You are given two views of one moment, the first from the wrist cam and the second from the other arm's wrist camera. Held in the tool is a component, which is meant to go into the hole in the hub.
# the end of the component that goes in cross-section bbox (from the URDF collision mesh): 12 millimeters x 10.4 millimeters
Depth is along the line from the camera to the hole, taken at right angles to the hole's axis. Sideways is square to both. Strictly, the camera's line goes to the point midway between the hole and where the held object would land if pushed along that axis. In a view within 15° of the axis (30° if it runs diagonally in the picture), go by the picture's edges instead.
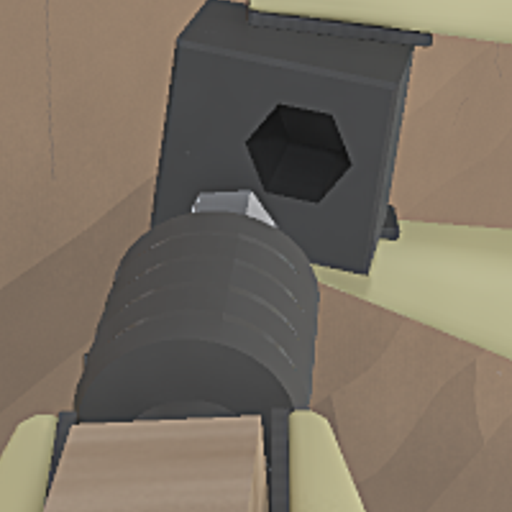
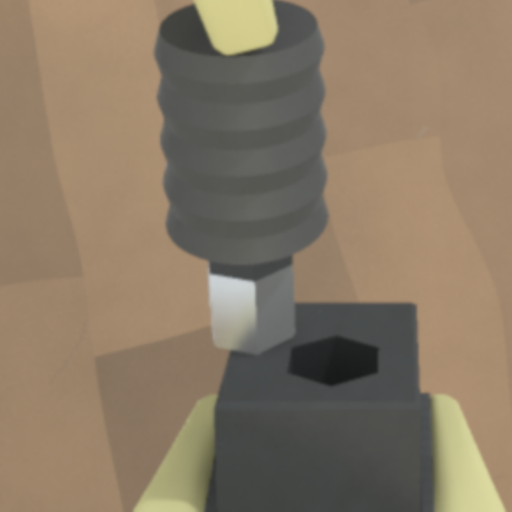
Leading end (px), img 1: (229, 231)
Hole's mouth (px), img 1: (298, 153)
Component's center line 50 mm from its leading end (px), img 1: (177, 479)
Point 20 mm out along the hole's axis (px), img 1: (264, 225)
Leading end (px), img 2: (252, 329)
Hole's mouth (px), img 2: (333, 359)
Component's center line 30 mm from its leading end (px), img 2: (243, 118)
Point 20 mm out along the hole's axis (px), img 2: (332, 208)
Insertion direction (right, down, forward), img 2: [0.00, 0.98, 0.19]
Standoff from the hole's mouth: 1 mm
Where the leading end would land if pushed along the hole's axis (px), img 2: (252, 334)
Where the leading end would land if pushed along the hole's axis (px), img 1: (230, 228)

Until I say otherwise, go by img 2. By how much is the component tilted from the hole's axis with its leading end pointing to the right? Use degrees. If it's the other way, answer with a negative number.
1

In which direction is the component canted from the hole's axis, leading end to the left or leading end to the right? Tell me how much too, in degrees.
Right, 1°

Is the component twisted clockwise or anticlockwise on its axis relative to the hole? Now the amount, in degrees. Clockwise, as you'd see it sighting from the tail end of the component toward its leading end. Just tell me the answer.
Anticlockwise, 13°

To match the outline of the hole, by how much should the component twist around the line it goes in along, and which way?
Clockwise, 13°.

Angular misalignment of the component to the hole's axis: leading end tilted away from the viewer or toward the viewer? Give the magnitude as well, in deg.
Away, 7°

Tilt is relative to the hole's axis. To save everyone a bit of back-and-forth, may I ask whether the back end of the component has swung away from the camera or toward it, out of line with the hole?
Toward

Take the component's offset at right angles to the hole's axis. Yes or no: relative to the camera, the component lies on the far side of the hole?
Yes

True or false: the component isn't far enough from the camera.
False
